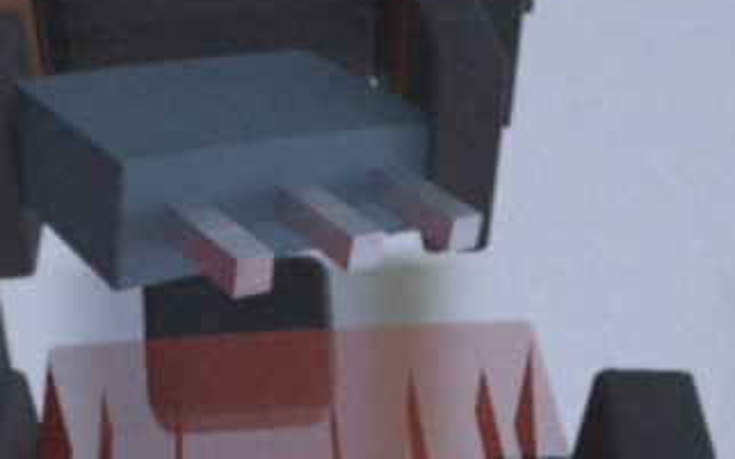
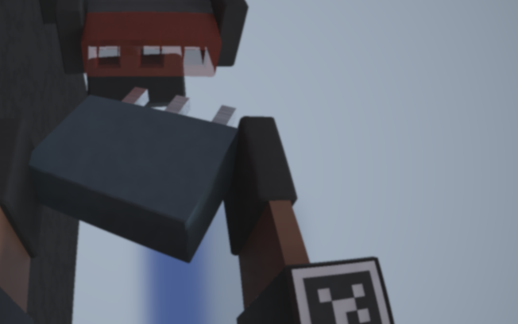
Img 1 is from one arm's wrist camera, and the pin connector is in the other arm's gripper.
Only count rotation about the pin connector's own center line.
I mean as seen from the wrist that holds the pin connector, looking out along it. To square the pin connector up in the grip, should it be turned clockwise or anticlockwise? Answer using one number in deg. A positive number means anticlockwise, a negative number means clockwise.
-9

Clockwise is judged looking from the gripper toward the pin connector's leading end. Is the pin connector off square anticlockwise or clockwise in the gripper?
Anticlockwise
